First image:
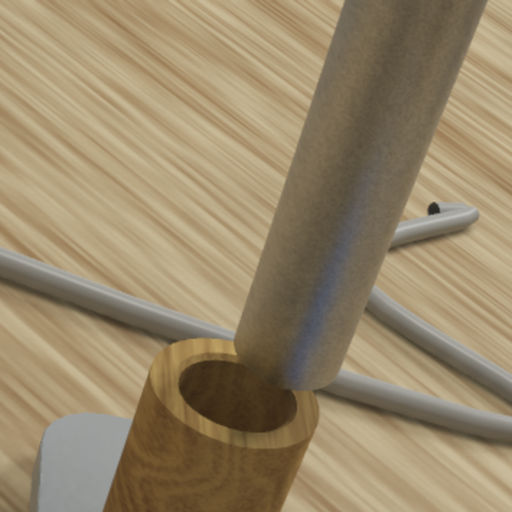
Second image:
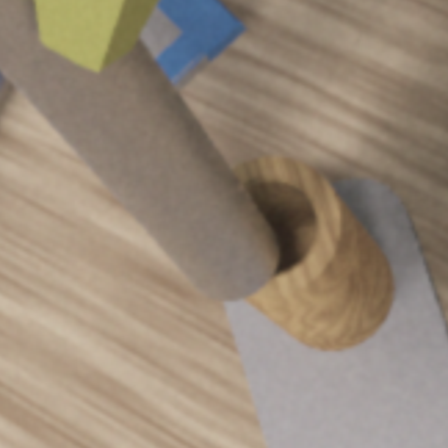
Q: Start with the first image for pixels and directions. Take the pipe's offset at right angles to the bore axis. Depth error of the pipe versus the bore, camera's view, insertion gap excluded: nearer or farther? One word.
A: farther
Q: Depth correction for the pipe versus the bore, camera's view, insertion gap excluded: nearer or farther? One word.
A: nearer
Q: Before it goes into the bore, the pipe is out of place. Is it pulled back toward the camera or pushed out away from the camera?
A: Pushed out
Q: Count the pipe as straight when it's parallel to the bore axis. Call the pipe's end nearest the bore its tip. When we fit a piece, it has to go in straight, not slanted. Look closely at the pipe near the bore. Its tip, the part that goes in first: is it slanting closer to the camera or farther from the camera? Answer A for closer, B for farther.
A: B
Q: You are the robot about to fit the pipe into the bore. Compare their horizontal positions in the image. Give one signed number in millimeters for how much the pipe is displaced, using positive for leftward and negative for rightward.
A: -4 mm
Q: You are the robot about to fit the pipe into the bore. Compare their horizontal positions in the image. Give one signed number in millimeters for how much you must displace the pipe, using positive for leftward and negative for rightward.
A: +4 mm
